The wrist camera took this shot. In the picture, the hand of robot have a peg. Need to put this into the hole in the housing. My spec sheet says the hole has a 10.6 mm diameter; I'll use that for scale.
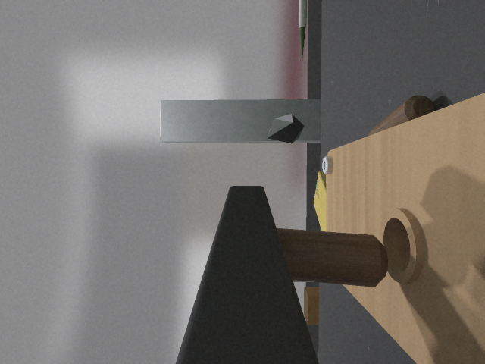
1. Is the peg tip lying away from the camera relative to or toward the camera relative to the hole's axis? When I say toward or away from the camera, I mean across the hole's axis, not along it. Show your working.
Leading end at [381, 261], hole at [395, 244]
Gap along the axis ≈ 2.0 mm
Pushed straight in, it lands at [392, 261]
Its miss has a component of 5.5 px away from the camera
Scale that way ≈ 2.38 px/mm
Offset = 5.5 / 2.38 = 2.3 mm
So: Away

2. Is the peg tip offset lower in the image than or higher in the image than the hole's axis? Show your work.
Leading end at [381, 261], hole at [395, 244]
Gap along the axis ≈ 2.0 mm
Pushed straight in, it lands at [392, 261]
Its miss has a component of 16.6 px down in the image
Scale that way ≈ 5.18 px/mm
Offset = 16.6 / 5.18 = 3.2 mm
So: Lower

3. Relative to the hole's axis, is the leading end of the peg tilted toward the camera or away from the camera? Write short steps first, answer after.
If it were straight, the peg would be seen about 67° from end-on
It's seen about 71° from end-on
Its back end leans 71 - 67 = 4° away from the camera, so its leading end points toward the camera
So: Toward

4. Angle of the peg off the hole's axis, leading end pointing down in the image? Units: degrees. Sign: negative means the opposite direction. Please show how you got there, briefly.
Leading end at [381, 261]
10 mm back along its center line: [331, 257]
If it were straight, that would be at [332, 261]
The difference has a component of 4.1 px up in the image
At about 5.07 px/mm, that's 4.1 / 5.07 = 0.8 mm
Its back end leans asin(0.8 / 10) = 5° that way, so its leading end points down in the image
So: 5
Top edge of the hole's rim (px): [392, 217]
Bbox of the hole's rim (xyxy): [383, 217, 410, 272]
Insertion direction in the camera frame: [1.00, 0.00, -0.01]
